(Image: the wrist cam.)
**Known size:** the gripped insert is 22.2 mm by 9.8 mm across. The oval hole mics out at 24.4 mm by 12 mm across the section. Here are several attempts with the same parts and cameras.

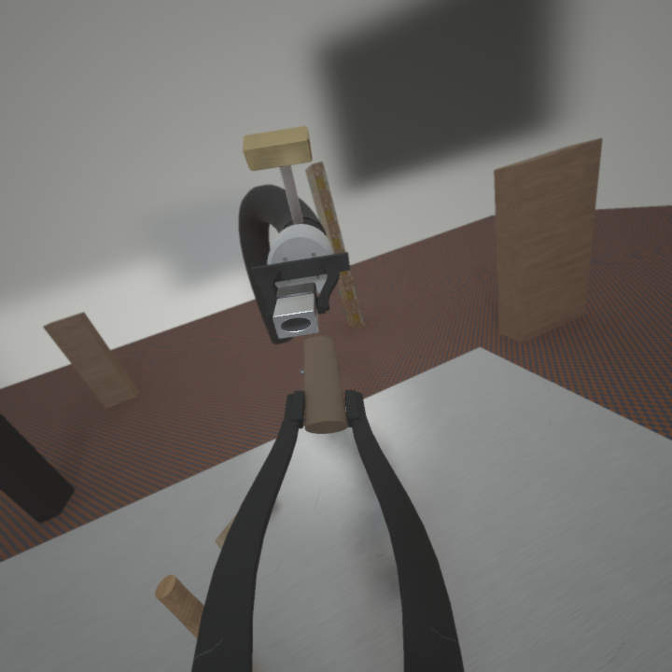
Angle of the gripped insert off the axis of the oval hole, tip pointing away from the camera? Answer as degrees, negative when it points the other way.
-1

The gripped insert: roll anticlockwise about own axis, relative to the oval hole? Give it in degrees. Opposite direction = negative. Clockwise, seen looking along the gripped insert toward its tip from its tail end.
-9

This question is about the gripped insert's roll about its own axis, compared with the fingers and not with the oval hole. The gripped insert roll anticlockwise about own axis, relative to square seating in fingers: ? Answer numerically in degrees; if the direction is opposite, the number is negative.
0

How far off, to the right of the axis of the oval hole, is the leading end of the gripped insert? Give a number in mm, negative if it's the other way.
17.8
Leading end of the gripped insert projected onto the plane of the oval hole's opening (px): (318, 324)
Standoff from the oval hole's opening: 25.2 mm

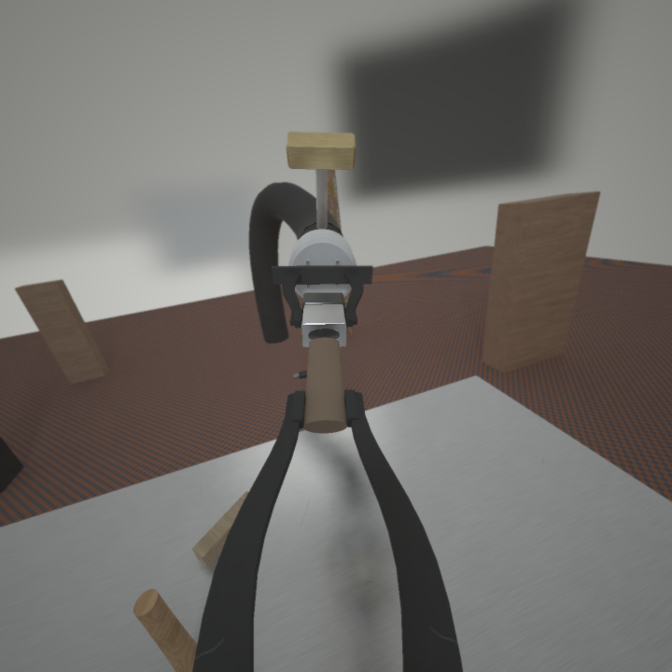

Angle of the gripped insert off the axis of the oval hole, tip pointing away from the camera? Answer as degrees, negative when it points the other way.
0

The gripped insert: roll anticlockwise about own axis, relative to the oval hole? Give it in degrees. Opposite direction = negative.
0

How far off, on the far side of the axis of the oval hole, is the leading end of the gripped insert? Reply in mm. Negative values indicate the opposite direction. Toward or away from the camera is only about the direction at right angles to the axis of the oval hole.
0.0

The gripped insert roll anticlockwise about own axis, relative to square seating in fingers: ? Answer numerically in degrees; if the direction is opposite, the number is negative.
0

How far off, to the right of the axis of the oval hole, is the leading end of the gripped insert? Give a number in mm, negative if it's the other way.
0.0
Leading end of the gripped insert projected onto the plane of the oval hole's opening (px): (324, 335)
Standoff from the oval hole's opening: 10.6 mm

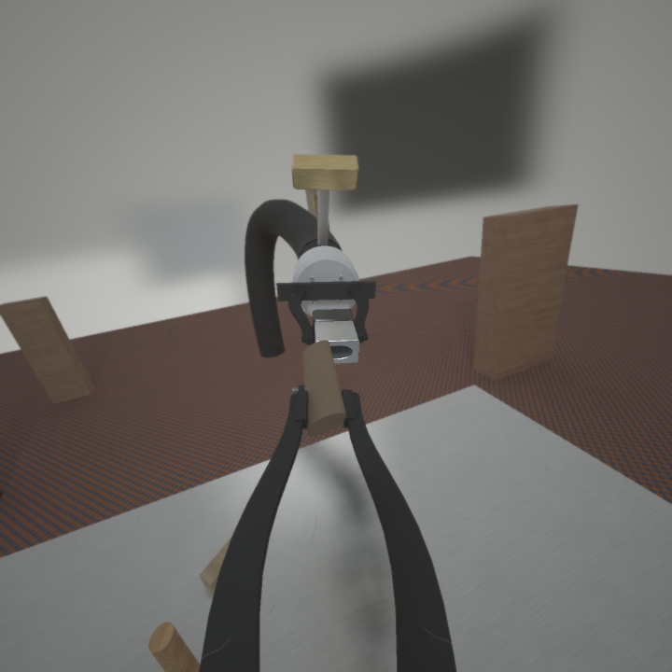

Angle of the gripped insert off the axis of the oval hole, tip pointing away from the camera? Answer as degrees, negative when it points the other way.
2

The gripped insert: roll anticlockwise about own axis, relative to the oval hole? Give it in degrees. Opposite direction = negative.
29

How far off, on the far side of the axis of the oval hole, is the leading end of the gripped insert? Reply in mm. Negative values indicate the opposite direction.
-8.9

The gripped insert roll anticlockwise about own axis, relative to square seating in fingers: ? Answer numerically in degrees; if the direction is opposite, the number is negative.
29

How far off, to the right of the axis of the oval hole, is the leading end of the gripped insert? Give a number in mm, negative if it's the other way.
-15.7
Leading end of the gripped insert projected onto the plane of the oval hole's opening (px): (315, 344)
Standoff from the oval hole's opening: 5.6 mm

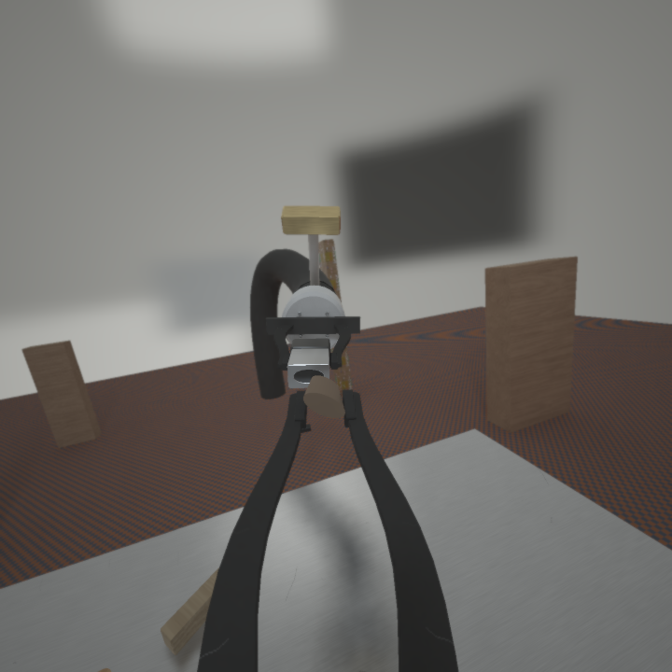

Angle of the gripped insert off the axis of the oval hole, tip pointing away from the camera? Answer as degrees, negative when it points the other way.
21

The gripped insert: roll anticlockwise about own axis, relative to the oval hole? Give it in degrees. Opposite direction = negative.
-25

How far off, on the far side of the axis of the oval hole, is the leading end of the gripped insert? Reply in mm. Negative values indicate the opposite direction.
-0.8

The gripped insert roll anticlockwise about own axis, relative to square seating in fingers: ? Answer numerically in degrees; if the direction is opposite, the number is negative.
-25

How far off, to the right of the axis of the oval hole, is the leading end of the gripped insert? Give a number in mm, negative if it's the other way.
12.8
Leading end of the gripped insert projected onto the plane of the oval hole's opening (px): (324, 376)
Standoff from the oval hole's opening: 12.4 mm

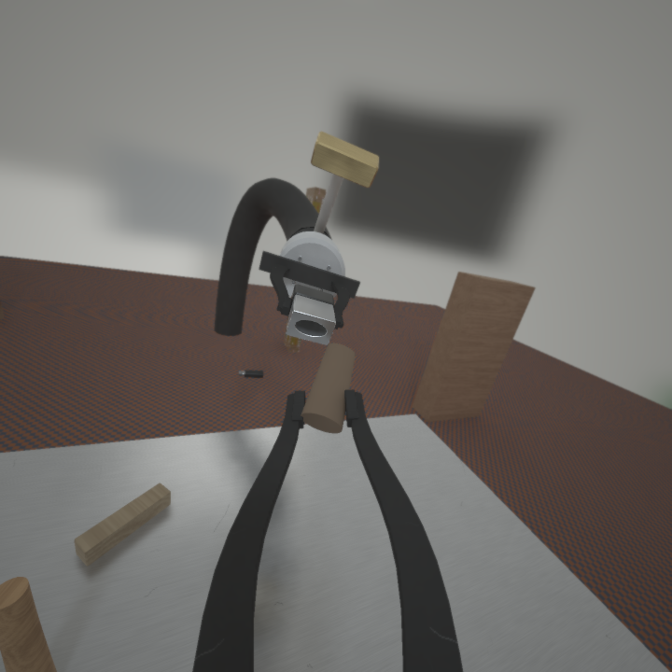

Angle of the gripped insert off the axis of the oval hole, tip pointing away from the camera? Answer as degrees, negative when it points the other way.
4

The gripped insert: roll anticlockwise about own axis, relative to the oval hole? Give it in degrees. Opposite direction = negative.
0

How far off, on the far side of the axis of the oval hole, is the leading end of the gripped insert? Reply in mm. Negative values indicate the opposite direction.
15.3

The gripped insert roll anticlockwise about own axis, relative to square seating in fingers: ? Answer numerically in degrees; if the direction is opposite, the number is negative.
-19

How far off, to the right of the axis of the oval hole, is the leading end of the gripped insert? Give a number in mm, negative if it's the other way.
21.1
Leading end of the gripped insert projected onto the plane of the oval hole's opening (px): (340, 343)
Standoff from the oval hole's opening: 10.4 mm

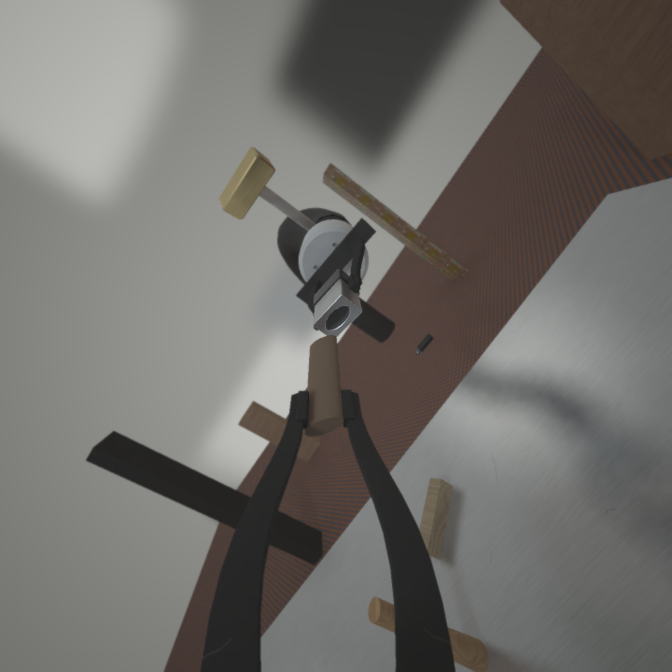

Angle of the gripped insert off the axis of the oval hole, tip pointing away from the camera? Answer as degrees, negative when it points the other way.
-1

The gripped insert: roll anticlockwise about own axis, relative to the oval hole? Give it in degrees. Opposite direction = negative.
-20

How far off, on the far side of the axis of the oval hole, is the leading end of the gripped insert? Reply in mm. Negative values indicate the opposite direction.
14.4

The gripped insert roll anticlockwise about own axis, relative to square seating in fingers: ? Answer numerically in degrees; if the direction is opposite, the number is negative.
29

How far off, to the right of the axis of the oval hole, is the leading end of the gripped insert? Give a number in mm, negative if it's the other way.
-10.9
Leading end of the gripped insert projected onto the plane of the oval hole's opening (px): (323, 335)
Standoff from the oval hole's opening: 11.2 mm
